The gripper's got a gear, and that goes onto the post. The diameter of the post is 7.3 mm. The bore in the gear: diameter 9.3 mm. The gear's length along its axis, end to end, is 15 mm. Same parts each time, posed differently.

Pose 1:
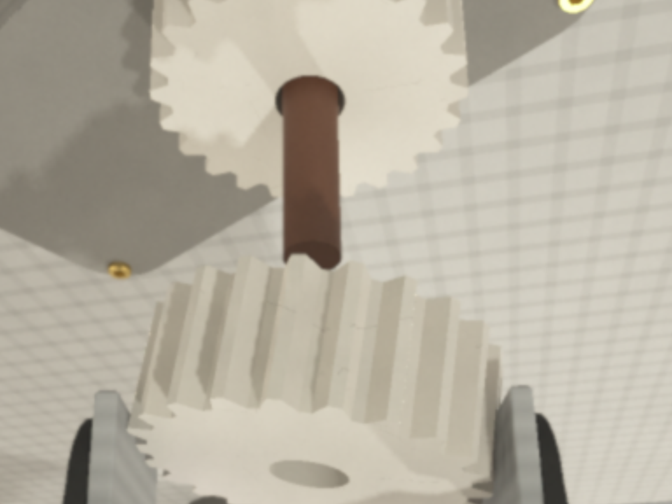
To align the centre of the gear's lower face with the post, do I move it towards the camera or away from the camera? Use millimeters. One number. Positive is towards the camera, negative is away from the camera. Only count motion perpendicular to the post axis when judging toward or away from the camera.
1
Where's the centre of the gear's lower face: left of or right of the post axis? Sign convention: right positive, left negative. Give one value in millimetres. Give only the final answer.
2
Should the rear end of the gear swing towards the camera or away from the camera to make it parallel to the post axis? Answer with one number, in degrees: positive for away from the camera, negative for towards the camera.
0
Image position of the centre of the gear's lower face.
(327, 354)
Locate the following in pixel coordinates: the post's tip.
(312, 258)
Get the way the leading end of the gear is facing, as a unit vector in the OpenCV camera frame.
[0.14, -0.94, 0.31]

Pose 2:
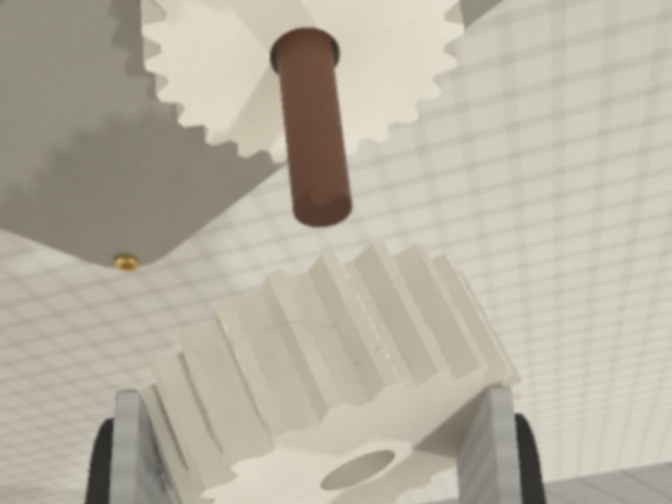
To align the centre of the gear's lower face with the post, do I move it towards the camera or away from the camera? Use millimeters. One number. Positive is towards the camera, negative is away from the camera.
4
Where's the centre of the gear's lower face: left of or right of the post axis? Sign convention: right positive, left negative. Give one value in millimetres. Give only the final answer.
-4
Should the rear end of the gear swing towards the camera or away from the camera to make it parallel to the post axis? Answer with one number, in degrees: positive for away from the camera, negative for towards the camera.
0
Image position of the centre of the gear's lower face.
(306, 359)
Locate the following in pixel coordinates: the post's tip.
(322, 209)
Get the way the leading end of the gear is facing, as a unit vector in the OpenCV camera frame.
[-0.39, -0.87, 0.30]
